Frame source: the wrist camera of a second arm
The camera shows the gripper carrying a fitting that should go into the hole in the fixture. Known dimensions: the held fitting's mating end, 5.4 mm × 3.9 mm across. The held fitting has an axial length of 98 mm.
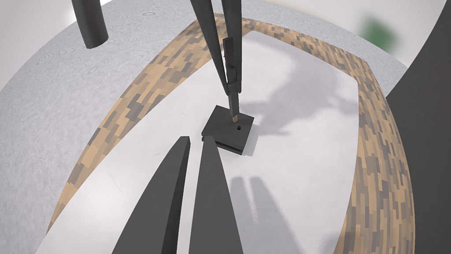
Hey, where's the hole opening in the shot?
(239, 127)
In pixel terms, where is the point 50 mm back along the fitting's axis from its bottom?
(232, 86)
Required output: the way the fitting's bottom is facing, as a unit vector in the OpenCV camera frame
[0.09, 0.58, 0.81]
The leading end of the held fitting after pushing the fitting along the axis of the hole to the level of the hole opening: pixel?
(235, 121)
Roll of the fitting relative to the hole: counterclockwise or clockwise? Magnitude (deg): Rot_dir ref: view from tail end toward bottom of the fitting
Can't tell exactly from this view: somewhere between 40.0 degrees clockwise and 18.0 degrees counterclockwise. A closer look or another angle would help.
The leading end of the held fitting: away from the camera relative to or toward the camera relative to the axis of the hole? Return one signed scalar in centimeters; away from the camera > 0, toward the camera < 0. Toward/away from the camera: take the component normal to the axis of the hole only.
0.78
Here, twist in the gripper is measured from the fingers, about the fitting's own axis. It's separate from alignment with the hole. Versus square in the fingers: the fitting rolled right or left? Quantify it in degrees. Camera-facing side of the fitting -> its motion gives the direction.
Hard to tell from this view: somewhere between 17.0 degrees left and 41.0 degrees right. A closer look or another angle would help.
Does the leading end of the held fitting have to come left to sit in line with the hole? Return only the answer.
no
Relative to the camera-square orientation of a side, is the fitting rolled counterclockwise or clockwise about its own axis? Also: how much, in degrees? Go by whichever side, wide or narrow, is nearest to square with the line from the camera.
Hard to tell from this view: probably between 1.0 degrees counterclockwise and 59.0 degrees counterclockwise. A closer look or another angle would help.
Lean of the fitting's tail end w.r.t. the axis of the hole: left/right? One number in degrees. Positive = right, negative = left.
-10.3
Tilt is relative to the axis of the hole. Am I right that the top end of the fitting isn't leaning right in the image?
Yes
